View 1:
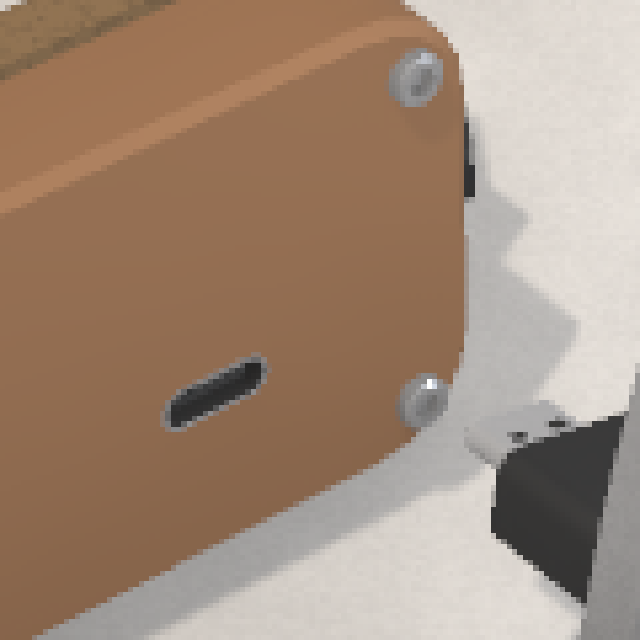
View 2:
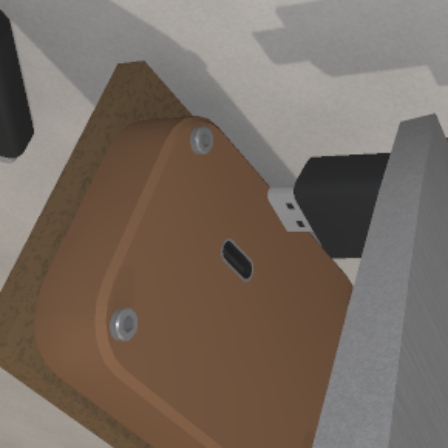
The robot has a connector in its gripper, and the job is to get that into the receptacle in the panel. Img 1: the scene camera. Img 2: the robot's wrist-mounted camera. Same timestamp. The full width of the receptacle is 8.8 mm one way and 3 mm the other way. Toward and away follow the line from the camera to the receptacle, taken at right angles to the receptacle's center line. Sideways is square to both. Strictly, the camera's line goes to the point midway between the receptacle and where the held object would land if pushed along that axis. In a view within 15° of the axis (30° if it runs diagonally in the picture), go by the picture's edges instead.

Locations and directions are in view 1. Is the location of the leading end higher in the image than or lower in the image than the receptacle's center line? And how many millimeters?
Higher, 11.9 mm

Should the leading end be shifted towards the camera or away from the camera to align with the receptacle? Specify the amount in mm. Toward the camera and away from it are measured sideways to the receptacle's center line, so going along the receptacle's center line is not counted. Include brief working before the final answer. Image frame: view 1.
View 1: leading end at (507, 422), receptacle at (215, 392)
View 2: leading end at (279, 209), receptacle at (237, 260)
Let g be the gap along the axis, d the offset away from view 1's camera, and s the offset downward in view 1
s ≈ -11.9 mm
In view 1 it looks 17.5 mm out along the axis: 0.77 g + 0.64 d + 0.01 s = 17.5
In view 2 it looks -7.0 mm across the axis (down is positive): -1.0 d - 0.08 s = -7.0
Solving: g = 16.3 mm, d = 8.0 mm
=> Towards, 8.0 mm

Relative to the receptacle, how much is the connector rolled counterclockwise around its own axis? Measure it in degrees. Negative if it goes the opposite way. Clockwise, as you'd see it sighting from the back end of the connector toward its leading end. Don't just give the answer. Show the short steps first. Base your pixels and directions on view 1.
Across its leading end, its midline runs from (504, 437) to (509, 408)
Matched to the receptacle, that would run from (507, 436) to (506, 409)
So it's rolled about 11° clockwise
=> -11
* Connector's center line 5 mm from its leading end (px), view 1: (550, 456)
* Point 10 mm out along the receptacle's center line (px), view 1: (296, 462)
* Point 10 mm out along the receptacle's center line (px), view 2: (290, 258)
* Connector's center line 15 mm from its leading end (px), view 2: (368, 206)
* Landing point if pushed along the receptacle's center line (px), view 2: (189, 213)
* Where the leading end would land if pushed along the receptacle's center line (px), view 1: (370, 312)

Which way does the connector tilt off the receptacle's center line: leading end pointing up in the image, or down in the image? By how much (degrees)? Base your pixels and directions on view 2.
Up, 1°
